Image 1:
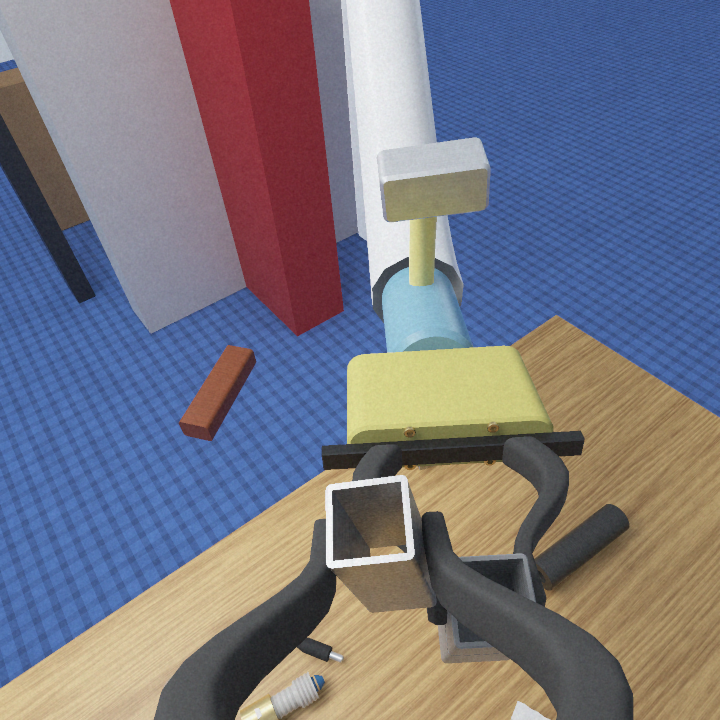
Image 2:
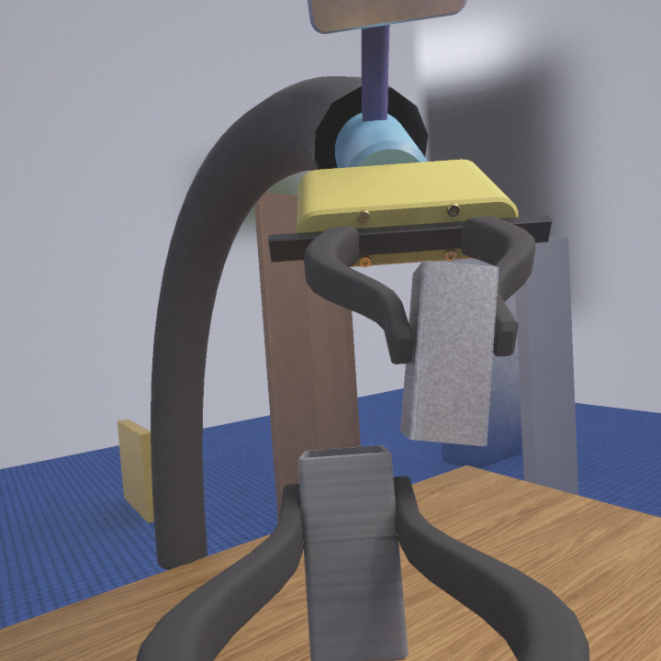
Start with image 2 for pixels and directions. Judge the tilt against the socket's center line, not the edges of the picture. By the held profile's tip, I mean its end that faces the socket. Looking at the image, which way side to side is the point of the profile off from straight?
Left

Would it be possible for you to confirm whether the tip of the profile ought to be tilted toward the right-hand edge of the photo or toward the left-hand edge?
It ought to be tilted toward the right-hand edge.

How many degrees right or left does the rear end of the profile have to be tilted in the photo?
10° left.

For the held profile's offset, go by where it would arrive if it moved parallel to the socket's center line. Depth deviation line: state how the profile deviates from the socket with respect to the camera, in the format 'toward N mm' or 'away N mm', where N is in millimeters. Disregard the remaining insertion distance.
toward 5.5 mm

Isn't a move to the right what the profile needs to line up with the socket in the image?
No

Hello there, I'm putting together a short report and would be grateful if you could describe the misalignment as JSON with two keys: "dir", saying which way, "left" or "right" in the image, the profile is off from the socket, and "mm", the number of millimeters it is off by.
{"dir": "right", "mm": 27.1}

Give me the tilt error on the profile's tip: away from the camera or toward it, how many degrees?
Away from the camera, 3°

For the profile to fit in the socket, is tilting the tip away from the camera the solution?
No
